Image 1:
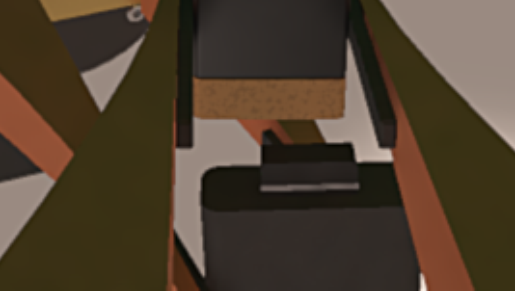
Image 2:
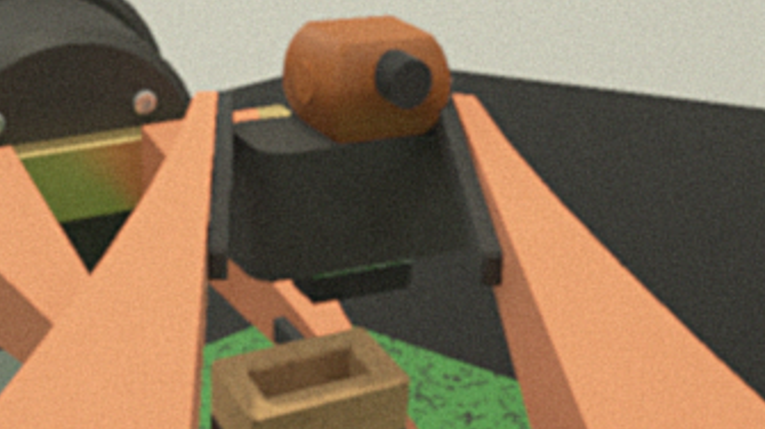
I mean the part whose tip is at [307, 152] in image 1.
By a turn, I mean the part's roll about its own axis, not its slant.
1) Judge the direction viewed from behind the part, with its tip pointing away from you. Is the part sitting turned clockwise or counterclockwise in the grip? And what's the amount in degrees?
counterclockwise, 26.8°

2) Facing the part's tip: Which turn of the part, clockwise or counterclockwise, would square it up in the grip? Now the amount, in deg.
counterclockwise, 26.8°
